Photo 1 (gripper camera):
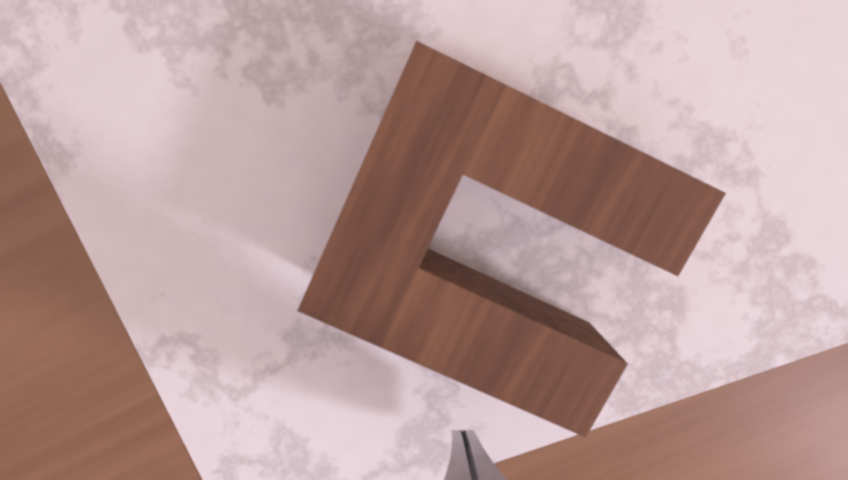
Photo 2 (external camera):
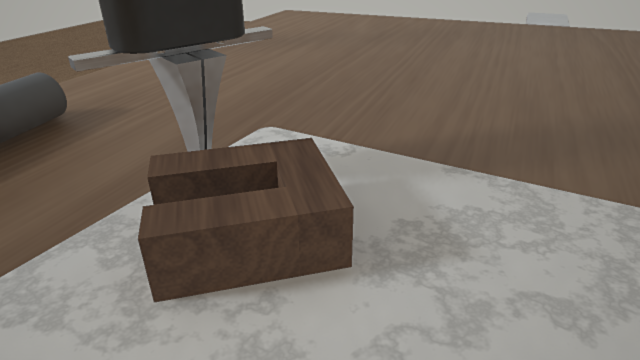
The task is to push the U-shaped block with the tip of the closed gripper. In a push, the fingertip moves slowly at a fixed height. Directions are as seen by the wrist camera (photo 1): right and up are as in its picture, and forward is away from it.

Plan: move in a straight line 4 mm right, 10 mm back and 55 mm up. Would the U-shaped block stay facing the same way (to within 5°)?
Yes

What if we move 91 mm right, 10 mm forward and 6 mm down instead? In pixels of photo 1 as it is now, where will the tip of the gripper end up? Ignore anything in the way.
[723, 456]

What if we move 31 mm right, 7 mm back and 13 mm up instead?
[562, 419]
